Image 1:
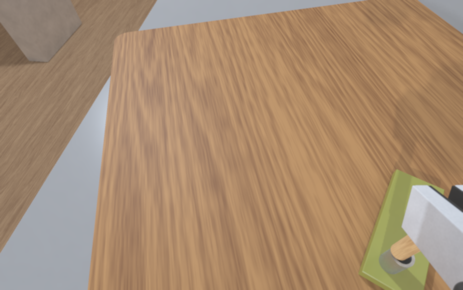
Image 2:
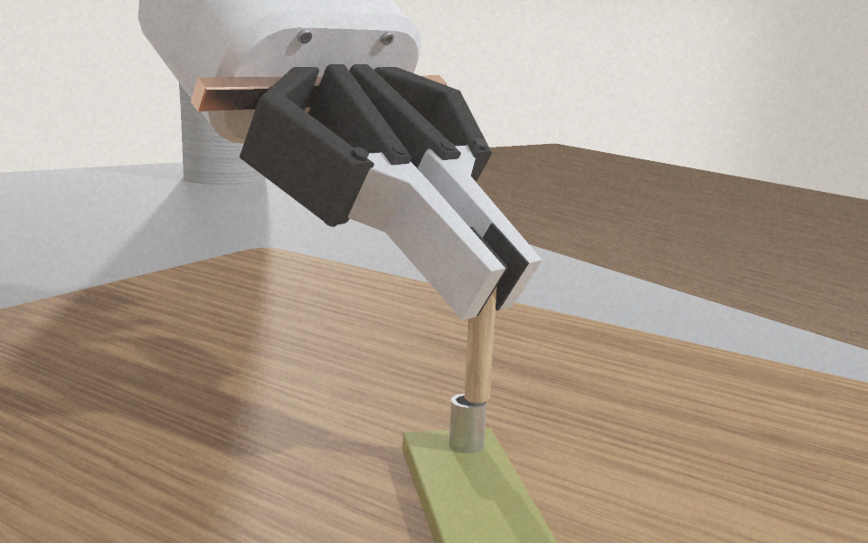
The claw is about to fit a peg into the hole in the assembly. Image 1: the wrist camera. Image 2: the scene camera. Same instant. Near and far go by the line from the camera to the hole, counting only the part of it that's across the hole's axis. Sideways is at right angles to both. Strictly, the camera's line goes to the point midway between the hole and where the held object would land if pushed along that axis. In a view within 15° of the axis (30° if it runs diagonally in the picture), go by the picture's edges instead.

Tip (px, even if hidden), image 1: (398, 252)
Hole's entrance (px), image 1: (403, 255)
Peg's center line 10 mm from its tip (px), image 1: (408, 246)
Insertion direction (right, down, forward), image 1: [0.03, 0.60, 0.80]
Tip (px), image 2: (476, 400)
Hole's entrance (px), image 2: (468, 400)
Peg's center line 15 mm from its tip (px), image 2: (479, 353)
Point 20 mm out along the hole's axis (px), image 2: (472, 338)
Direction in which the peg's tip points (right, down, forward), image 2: [-0.04, 0.96, 0.26]
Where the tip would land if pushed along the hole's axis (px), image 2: (476, 400)
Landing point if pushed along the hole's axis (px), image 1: (398, 252)
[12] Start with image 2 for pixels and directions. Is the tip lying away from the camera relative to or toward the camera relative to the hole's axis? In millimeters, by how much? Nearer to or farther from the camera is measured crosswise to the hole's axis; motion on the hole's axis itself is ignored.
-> 0 mm
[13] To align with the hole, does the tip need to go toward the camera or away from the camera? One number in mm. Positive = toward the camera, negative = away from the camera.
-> 0
